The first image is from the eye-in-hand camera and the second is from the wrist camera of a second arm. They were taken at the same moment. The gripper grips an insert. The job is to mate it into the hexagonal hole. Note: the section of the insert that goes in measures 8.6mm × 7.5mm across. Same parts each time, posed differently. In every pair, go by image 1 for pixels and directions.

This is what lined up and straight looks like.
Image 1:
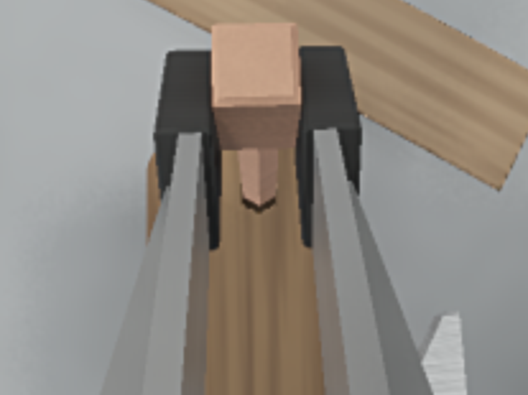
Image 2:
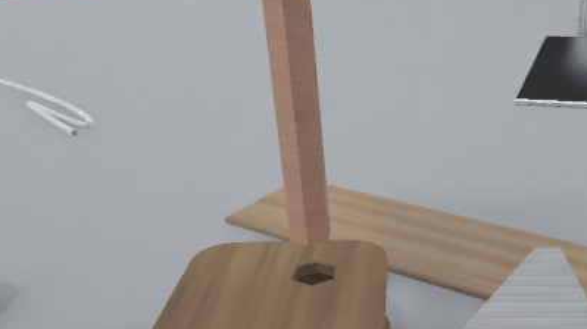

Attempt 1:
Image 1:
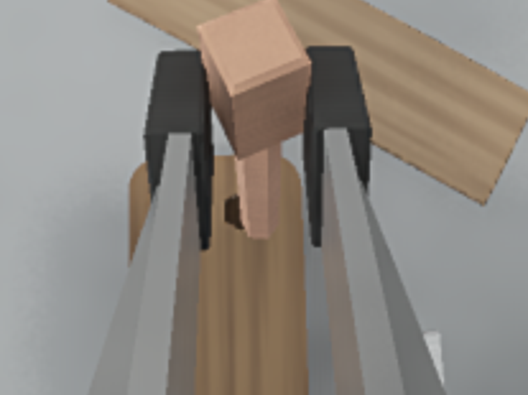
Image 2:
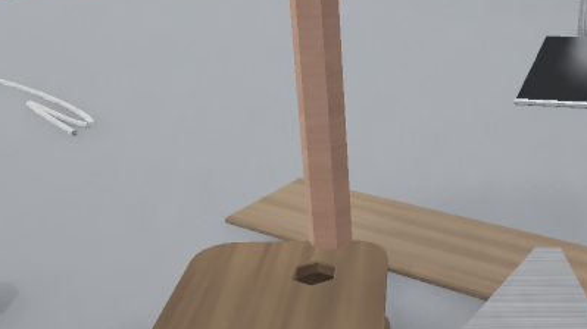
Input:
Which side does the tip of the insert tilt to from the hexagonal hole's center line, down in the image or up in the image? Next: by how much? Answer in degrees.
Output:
7.6° down
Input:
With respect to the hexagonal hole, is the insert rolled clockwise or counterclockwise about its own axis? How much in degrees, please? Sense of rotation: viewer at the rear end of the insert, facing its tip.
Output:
22.9° counterclockwise
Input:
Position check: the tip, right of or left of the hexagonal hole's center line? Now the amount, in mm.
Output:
5 mm right
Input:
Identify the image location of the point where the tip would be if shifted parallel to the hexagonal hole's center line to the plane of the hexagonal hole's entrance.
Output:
x=260, y=228
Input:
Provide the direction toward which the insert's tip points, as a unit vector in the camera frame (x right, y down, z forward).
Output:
[0.02, 0.33, 0.94]

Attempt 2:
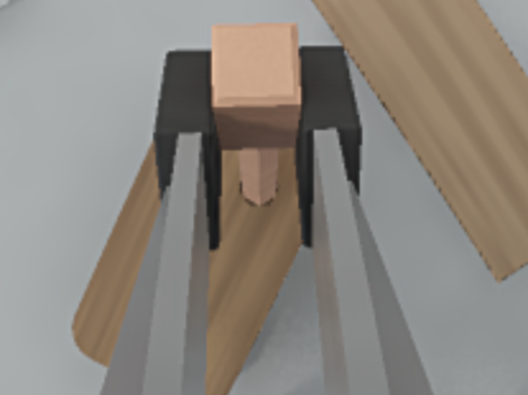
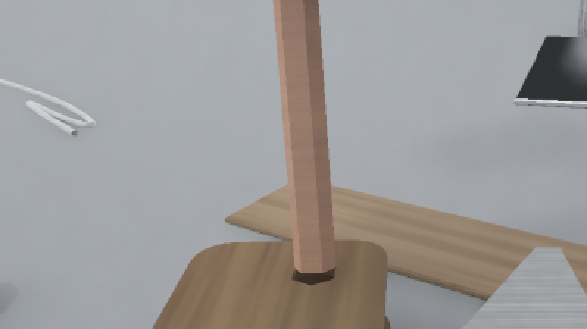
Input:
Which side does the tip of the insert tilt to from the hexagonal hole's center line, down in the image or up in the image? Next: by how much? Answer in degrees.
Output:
13.2° down
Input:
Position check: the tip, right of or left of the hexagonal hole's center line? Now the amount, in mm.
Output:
0 mm
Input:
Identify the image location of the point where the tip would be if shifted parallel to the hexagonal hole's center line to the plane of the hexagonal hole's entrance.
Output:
x=259, y=187
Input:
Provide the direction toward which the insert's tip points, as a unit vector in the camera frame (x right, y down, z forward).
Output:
[0.01, 0.20, 0.98]

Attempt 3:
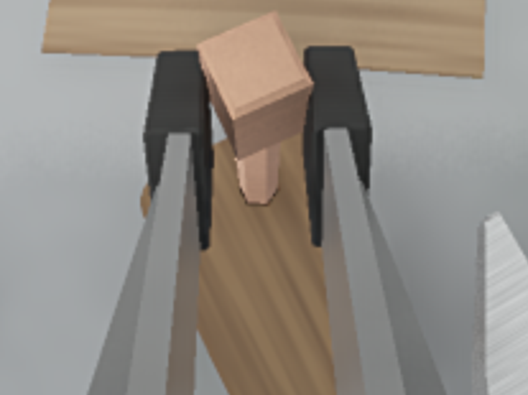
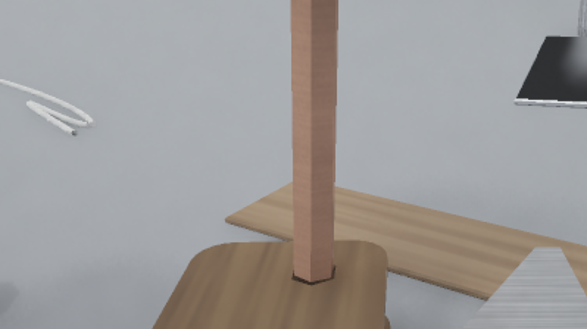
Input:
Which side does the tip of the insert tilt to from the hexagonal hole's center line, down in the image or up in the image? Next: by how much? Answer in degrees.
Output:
2.1° down
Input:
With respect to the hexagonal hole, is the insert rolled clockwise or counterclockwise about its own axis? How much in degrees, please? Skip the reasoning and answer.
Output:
1.3° clockwise
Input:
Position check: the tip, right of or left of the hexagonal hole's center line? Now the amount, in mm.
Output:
0 mm
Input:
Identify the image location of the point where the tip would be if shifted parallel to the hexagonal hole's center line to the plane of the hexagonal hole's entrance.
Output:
x=258, y=187
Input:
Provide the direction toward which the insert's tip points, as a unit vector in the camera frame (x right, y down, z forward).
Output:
[0.01, 0.20, 0.98]

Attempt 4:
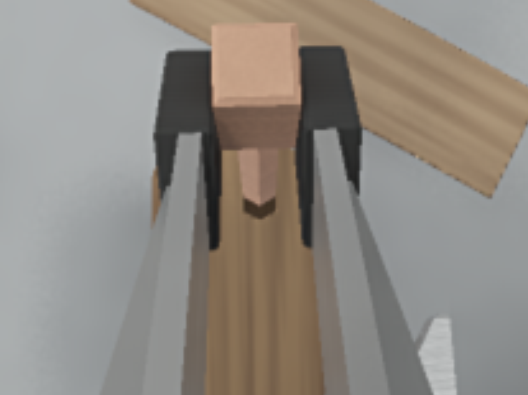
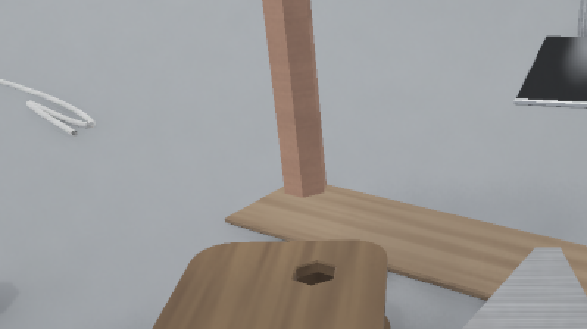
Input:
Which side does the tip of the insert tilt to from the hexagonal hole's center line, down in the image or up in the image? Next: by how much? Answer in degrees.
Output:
0.0°
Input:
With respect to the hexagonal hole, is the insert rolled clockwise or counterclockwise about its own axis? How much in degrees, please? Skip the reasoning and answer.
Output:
0.0°
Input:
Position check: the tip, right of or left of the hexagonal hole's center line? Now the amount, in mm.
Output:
0 mm
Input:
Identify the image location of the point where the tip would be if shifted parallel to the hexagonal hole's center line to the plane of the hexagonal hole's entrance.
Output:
x=259, y=201
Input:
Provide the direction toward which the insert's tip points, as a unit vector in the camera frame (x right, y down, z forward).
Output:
[0.01, 0.20, 0.98]
